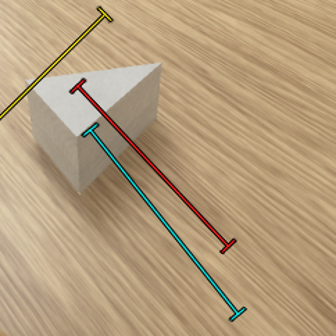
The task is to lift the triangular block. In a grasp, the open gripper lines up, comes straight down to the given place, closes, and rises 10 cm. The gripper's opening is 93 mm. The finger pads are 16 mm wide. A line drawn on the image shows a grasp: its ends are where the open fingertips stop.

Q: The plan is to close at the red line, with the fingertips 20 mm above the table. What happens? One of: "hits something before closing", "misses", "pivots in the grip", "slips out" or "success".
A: success
